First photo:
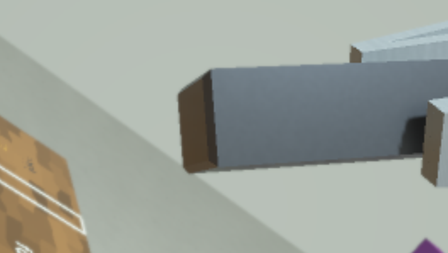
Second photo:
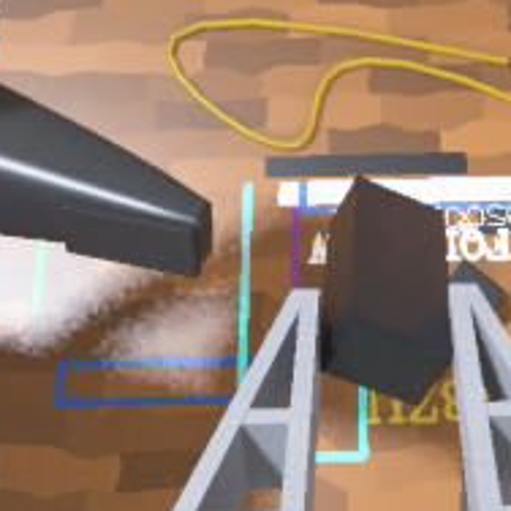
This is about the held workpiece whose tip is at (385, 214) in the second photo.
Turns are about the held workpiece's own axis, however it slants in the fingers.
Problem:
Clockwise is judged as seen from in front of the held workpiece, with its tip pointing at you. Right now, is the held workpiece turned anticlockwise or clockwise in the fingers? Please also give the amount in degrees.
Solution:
anticlockwise, 27.7°
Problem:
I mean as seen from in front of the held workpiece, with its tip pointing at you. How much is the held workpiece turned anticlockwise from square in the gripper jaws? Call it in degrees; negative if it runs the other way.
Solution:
+27.7
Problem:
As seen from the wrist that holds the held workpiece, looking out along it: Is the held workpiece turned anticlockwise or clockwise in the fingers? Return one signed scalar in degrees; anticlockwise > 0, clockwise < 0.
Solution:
-27.7
